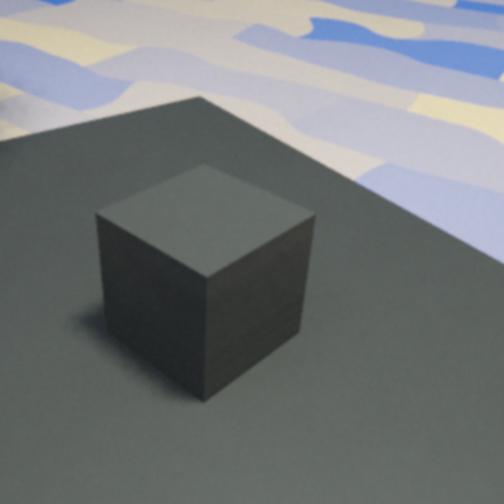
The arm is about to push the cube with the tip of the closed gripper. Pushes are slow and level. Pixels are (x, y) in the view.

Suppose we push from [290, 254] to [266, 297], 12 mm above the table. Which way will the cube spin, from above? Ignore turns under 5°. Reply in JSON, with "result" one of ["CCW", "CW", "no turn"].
{"result": "CW"}
